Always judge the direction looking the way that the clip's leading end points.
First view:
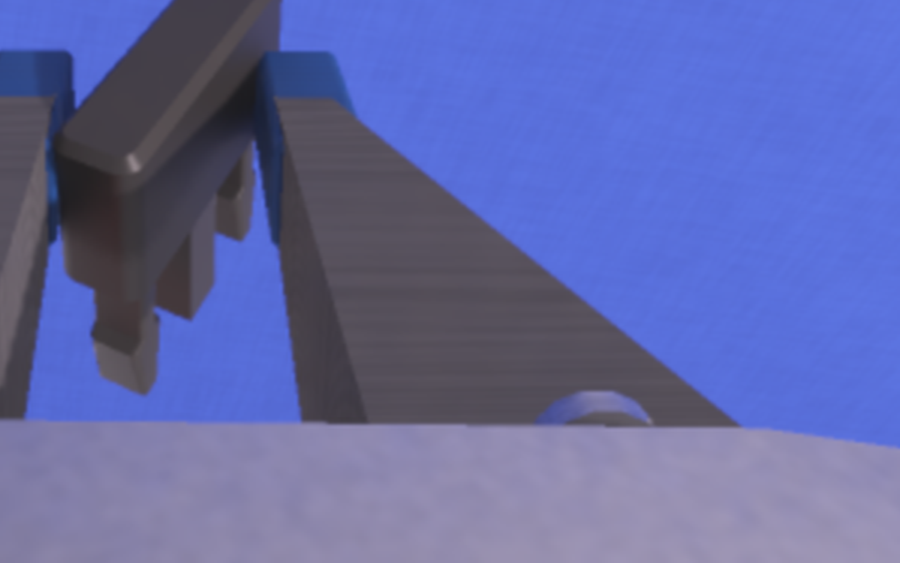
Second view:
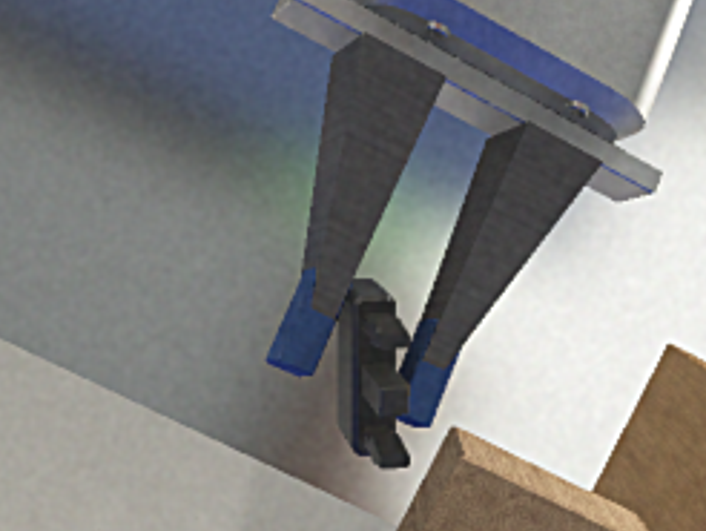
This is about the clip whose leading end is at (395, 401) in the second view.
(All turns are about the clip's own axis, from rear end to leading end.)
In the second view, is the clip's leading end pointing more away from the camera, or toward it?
Toward
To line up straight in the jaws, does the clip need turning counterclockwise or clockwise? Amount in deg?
Counterclockwise, 28°
